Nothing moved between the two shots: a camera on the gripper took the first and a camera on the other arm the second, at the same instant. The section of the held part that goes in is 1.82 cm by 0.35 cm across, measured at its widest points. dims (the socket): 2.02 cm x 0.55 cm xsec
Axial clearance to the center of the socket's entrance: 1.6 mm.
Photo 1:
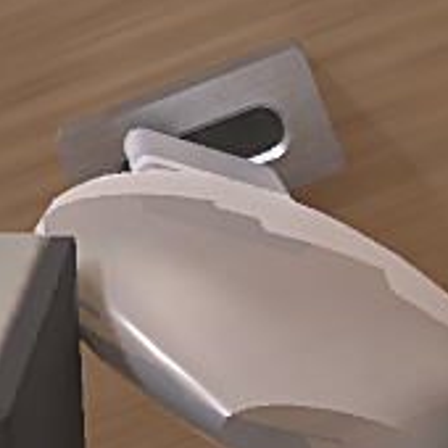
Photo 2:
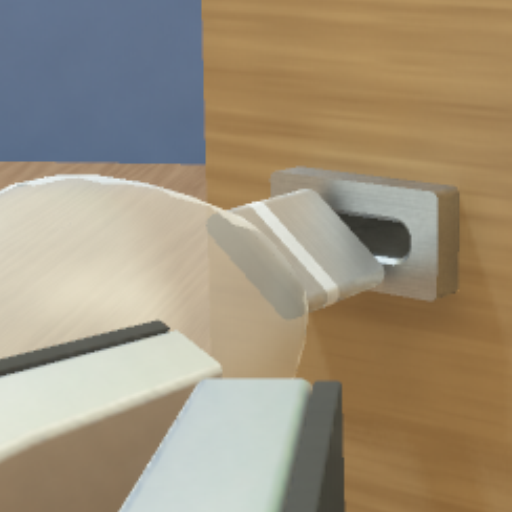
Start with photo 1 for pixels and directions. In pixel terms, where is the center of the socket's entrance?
(201, 155)
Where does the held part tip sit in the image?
(200, 160)
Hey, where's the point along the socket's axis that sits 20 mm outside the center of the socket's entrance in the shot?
(207, 211)
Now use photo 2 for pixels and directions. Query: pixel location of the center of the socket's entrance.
(351, 234)
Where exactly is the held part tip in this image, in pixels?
(342, 236)
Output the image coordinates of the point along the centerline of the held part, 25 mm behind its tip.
(242, 269)
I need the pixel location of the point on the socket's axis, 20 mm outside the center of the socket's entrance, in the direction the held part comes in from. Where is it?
(261, 258)
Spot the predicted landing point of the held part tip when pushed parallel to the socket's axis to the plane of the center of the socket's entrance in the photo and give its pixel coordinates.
(349, 234)
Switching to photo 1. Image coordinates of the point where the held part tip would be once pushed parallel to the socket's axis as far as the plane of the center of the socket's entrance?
(199, 156)
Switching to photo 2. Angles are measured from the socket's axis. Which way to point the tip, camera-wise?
Toward the camera.
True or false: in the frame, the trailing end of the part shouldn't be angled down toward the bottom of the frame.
True
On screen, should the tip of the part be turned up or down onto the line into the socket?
down
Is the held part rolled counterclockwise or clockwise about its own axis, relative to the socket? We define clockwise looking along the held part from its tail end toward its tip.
clockwise
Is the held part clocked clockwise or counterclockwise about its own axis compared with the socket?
clockwise
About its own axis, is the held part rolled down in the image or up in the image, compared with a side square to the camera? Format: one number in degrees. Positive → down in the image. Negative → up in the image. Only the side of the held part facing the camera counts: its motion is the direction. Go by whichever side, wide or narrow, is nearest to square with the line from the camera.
-28
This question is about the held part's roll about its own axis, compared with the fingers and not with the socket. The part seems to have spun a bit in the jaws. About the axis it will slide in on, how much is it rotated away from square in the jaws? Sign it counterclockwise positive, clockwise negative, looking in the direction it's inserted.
-20°
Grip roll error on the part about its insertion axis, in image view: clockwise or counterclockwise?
clockwise
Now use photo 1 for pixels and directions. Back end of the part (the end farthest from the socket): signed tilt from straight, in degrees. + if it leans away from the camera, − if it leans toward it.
-2°
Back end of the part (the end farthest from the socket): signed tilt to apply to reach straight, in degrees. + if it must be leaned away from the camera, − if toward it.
2°
